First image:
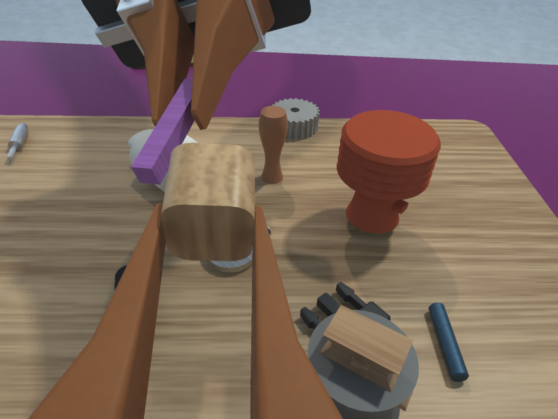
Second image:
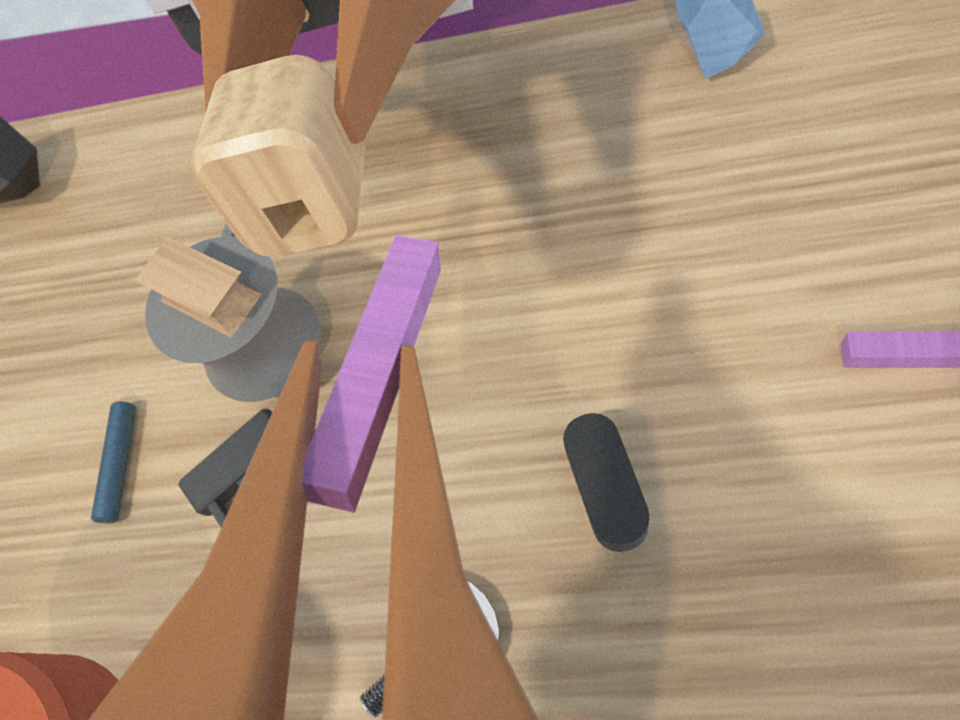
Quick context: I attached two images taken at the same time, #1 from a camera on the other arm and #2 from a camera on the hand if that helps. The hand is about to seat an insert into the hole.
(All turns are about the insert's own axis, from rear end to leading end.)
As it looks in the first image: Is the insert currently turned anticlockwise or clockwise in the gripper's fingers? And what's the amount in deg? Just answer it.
Clockwise, 7 degrees
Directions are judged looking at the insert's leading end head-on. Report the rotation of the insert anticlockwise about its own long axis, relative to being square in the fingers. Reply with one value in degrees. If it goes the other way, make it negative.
-7
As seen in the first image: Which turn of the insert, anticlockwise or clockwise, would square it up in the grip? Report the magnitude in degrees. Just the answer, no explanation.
Anticlockwise, 7 degrees
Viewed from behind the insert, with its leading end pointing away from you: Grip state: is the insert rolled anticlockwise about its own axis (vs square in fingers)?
Yes
